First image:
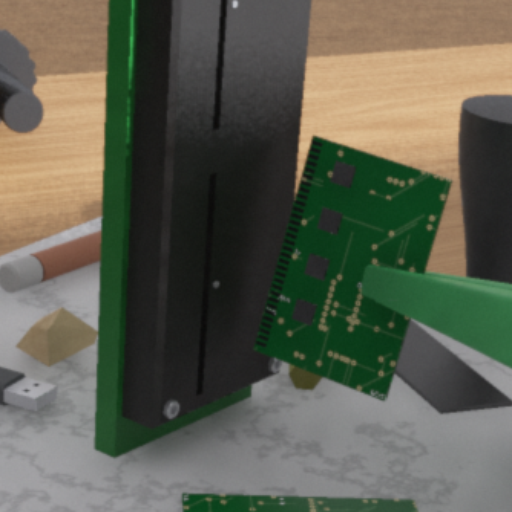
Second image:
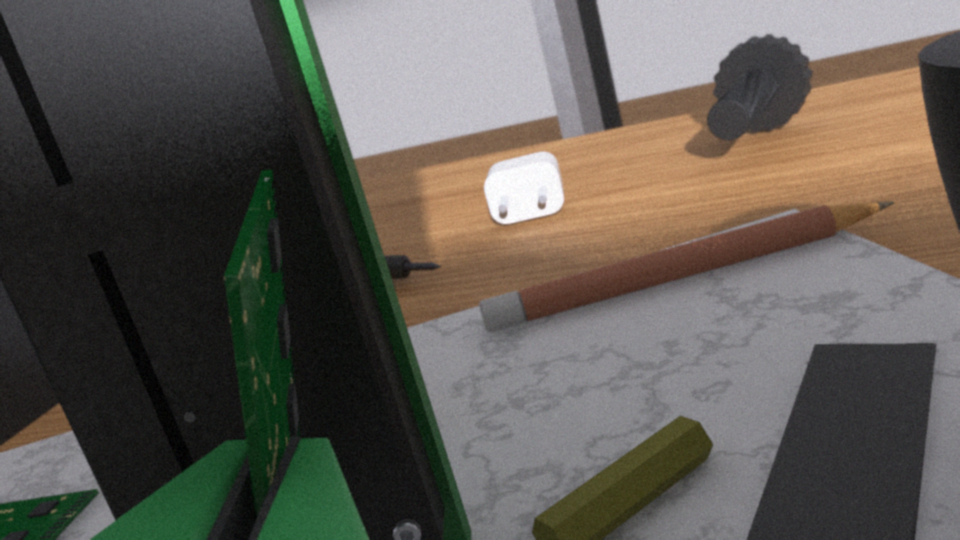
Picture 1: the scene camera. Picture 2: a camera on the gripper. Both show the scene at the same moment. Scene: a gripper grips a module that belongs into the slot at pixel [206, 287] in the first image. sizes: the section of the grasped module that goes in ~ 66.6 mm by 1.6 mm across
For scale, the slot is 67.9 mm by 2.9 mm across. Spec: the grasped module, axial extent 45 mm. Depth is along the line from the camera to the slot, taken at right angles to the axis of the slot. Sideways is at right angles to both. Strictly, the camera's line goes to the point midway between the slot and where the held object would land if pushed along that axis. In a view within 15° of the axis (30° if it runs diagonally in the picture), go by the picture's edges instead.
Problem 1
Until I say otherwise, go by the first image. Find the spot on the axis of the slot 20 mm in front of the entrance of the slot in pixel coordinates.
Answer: x=260, y=306
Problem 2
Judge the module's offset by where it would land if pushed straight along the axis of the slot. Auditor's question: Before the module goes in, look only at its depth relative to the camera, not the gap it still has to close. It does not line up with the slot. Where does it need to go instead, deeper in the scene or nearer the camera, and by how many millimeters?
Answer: Nearer the camera, 21.6 mm
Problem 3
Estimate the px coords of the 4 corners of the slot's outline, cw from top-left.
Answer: x=209, y=174, x=216, y=172, x=202, y=393, x=196, y=396
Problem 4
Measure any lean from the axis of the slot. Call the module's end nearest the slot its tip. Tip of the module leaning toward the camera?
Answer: Yes
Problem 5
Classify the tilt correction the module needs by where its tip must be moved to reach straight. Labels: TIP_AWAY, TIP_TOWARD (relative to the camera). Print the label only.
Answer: TIP_AWAY
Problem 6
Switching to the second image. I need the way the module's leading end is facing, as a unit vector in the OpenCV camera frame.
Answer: [-0.14, -0.36, 0.92]
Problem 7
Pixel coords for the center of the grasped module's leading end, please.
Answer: x=287, y=358
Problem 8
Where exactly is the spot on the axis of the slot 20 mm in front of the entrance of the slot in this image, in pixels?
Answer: x=126, y=482
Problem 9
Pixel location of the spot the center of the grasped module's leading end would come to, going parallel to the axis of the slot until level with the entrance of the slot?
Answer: x=294, y=344
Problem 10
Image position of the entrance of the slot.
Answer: x=168, y=421
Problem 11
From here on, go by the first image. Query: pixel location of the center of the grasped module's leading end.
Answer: x=283, y=244
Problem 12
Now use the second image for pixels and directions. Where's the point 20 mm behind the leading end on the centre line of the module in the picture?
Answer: x=279, y=419
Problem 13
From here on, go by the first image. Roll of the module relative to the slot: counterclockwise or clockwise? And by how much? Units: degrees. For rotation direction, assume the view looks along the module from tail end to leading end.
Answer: 14 deg clockwise
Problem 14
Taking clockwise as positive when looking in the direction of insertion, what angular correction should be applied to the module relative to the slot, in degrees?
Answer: -14°
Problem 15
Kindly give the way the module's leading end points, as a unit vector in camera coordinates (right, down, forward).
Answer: [-0.86, -0.35, 0.38]
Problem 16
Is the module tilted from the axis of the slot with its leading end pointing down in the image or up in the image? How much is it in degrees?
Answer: 1 deg up
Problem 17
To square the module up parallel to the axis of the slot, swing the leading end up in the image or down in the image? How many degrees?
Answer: 1 deg down
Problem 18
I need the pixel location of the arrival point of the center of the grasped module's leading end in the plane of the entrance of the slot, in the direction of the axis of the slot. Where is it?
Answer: x=267, y=239
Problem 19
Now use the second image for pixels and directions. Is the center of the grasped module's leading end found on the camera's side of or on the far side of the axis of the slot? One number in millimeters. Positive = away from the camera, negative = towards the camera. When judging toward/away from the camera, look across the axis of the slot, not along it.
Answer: -26.2
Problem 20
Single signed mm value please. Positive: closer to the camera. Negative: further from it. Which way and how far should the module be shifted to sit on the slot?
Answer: -26.2
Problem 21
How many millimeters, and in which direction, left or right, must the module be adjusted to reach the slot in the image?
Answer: 12.1 mm, left
